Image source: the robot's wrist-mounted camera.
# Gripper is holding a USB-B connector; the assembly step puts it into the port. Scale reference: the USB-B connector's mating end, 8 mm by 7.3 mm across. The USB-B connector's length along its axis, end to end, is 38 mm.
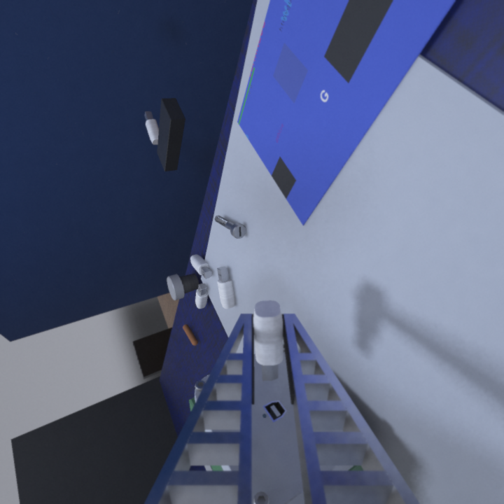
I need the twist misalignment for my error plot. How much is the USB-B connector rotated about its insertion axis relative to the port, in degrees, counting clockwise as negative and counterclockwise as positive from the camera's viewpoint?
-30.6°
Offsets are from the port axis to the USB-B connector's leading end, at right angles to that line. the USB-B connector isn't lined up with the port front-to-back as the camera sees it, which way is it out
forward, toward the camera
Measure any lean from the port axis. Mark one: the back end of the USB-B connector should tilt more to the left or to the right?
right
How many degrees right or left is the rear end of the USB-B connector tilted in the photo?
3.6° left.
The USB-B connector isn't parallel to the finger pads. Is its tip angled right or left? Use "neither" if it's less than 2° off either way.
Right
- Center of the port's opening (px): [275, 409]
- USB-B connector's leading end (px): [270, 374]
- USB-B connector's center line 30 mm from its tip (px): [268, 323]
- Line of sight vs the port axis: 34.5°
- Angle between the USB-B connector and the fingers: 91.1°
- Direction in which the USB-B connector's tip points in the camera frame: [0.05, 0.89, 0.46]
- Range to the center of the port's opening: 18.1 cm
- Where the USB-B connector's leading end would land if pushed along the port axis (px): [268, 413]
